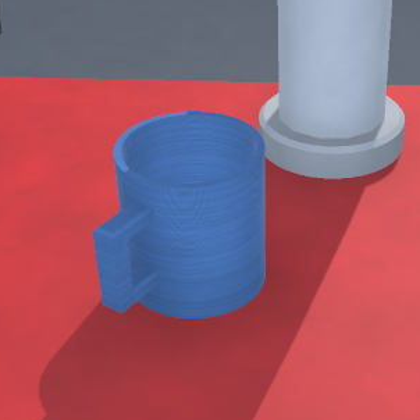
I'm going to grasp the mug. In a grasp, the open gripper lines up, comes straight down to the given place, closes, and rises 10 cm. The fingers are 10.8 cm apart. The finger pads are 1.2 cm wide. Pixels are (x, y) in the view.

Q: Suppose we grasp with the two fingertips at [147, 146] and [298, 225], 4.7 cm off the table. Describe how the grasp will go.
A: It's held firmly, and lifts cleanly.
